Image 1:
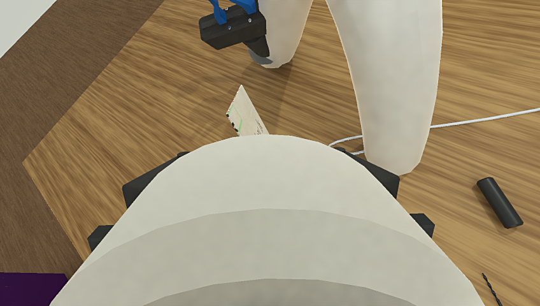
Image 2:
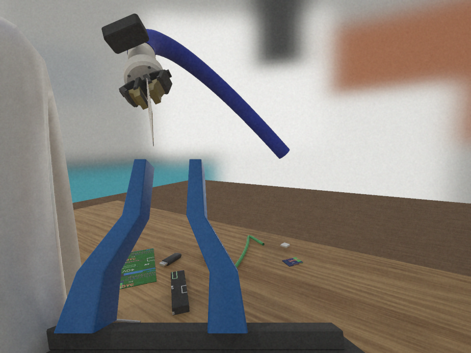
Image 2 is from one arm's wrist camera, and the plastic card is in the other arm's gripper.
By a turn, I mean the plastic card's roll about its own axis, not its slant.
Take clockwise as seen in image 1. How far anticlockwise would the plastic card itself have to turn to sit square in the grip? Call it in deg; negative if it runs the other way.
-26.8
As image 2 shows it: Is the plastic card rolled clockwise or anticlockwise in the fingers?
Clockwise
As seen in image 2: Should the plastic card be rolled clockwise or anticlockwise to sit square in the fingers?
Anticlockwise
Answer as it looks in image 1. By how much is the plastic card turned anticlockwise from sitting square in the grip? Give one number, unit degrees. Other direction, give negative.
26.8
